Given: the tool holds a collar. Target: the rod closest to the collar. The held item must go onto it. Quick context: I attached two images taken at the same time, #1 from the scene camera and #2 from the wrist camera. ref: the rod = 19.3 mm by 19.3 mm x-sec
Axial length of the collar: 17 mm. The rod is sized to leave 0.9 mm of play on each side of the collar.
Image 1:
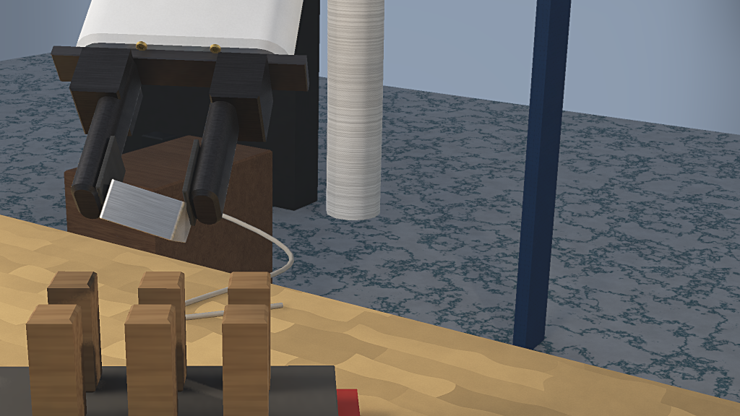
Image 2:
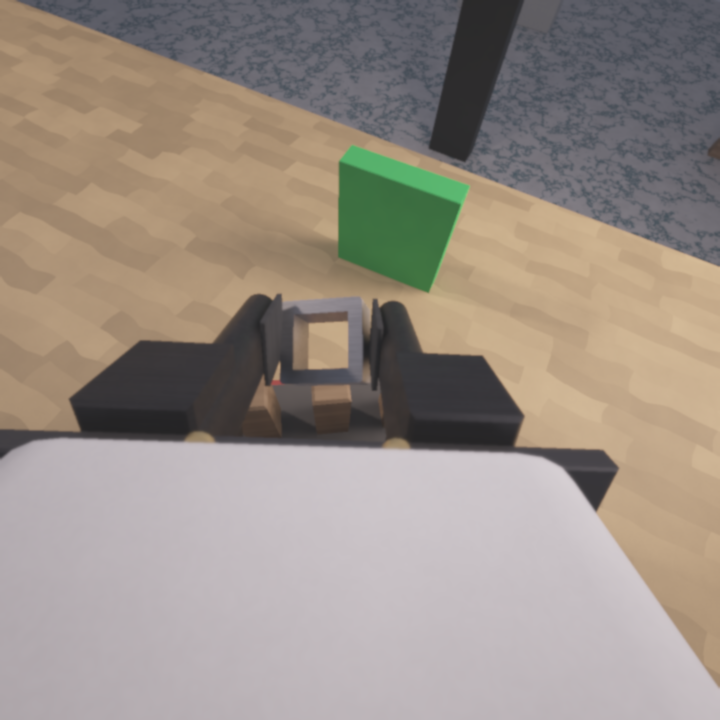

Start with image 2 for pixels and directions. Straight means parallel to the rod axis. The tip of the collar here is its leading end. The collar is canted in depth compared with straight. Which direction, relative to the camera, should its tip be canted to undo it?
Toward the camera
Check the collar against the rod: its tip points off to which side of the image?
Right
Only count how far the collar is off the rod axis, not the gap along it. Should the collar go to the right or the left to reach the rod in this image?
The left
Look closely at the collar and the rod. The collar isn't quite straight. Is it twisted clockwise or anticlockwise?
clockwise
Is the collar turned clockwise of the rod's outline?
Yes.
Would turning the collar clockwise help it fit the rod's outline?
No.
